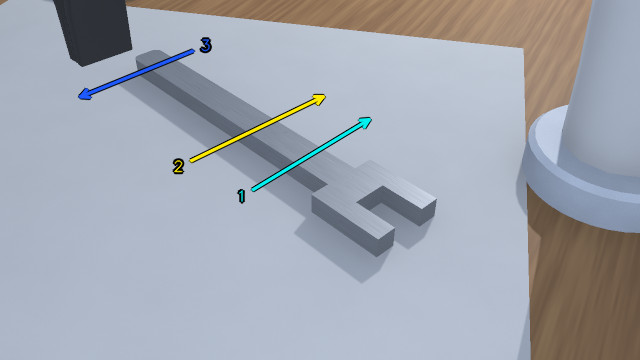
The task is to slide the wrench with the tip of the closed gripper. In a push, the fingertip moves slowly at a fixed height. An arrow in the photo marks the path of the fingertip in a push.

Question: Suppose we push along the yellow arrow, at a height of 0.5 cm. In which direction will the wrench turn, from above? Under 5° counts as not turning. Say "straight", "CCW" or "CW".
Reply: CW
